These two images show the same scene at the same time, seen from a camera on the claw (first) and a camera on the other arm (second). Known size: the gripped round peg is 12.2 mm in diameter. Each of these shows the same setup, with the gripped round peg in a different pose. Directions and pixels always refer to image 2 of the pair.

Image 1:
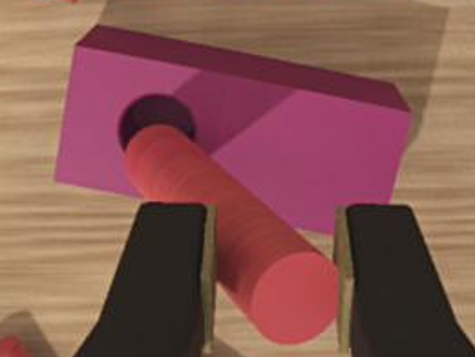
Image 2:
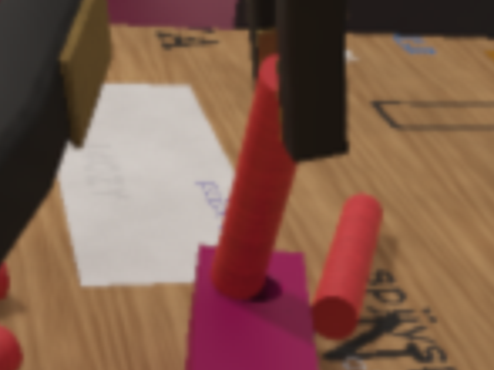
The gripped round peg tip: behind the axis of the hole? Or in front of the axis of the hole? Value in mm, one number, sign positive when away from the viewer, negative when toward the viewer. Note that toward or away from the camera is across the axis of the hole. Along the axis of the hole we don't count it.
-1

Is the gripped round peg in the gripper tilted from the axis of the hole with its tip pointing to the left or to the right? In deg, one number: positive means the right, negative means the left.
-5
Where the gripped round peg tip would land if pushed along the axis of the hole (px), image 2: (235, 286)

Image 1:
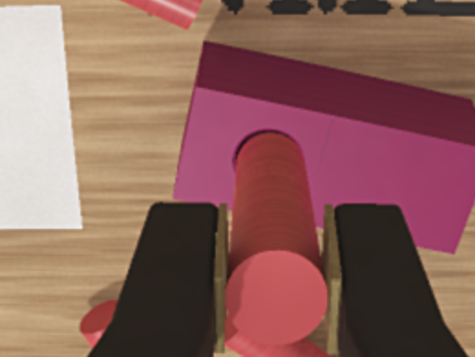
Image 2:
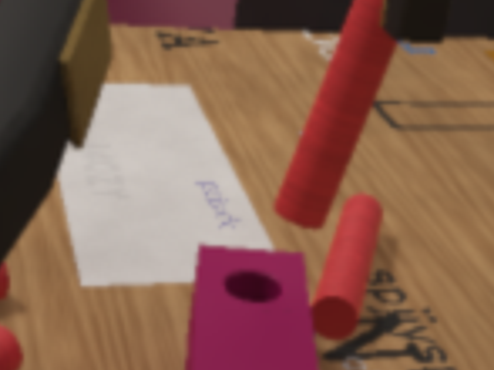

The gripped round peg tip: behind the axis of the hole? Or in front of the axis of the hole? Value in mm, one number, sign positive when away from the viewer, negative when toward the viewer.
2

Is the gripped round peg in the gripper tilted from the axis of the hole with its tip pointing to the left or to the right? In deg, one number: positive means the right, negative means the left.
-13
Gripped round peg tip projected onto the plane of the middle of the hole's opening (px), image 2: (288, 284)

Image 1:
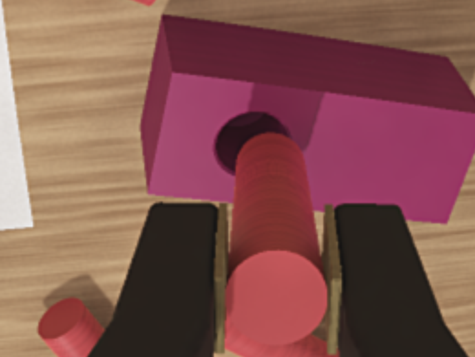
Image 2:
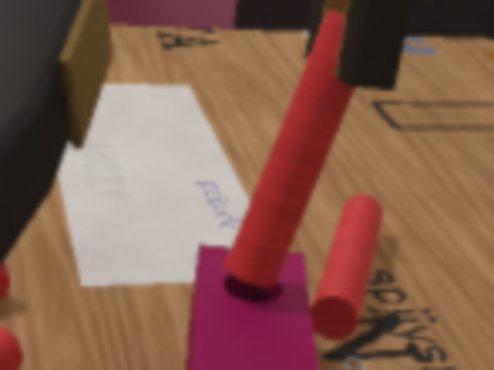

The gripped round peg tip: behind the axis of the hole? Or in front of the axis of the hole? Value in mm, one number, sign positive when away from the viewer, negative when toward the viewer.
-3

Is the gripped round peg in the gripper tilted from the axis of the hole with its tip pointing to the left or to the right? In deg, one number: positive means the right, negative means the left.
-14
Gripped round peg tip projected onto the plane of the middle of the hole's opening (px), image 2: (247, 292)

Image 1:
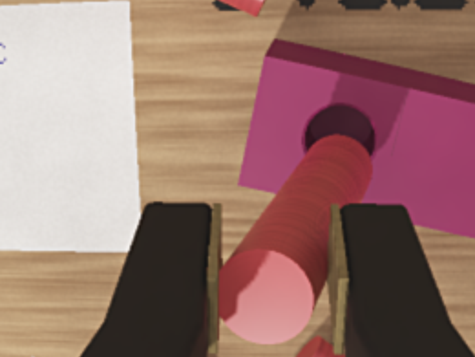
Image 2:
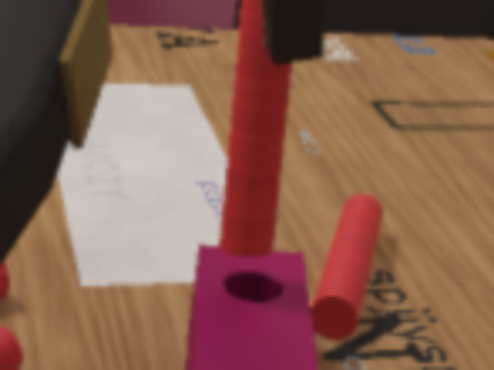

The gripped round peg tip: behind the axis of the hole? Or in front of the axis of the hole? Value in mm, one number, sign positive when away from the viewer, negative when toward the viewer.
-1

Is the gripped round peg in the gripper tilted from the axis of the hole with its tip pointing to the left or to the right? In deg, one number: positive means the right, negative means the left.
2
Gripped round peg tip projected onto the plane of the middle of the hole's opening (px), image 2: (241, 285)
